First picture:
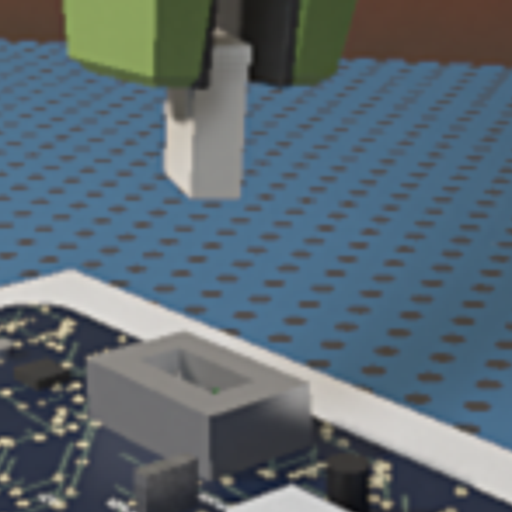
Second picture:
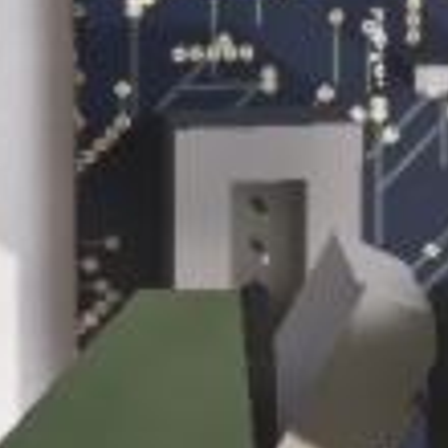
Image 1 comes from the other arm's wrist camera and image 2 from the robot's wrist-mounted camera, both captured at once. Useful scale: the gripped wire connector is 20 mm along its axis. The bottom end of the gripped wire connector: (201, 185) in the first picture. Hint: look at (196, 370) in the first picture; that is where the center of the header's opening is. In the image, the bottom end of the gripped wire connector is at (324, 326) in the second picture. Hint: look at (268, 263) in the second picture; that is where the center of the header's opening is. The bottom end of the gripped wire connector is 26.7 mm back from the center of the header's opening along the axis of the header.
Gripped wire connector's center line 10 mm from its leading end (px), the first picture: (205, 112)
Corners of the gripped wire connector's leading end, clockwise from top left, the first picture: (165, 172), (212, 173), (240, 199), (189, 199)
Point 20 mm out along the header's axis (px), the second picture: (308, 324)
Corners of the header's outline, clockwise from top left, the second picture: (230, 181), (307, 179), (305, 342), (230, 345)
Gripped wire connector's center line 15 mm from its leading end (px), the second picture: (347, 384)
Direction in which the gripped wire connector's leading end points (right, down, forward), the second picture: [-0.06, 0.00, 1.00]
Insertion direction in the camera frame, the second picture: [-0.14, 0.00, 0.99]
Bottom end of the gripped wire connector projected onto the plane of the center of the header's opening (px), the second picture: (269, 243)
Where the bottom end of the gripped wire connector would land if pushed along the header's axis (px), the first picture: (204, 374)
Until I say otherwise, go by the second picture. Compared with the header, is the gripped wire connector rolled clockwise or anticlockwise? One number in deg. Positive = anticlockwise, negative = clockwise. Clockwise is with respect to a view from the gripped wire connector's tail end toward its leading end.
-27.2
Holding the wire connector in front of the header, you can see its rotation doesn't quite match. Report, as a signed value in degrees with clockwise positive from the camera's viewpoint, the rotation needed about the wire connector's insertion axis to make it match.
-27.2 degrees
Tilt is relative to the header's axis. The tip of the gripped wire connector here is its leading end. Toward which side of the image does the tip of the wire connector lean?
Right
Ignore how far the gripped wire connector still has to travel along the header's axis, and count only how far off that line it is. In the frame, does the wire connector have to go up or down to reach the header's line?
It has to go down in the frame.
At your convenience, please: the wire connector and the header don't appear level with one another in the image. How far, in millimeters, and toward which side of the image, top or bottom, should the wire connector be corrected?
Toward the bottom, 1.9 mm
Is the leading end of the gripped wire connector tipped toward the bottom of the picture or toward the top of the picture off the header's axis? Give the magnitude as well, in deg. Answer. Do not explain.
0.2° up
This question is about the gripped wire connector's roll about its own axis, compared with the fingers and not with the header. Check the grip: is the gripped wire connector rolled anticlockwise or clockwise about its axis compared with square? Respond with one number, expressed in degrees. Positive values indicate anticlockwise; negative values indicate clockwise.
-27.2
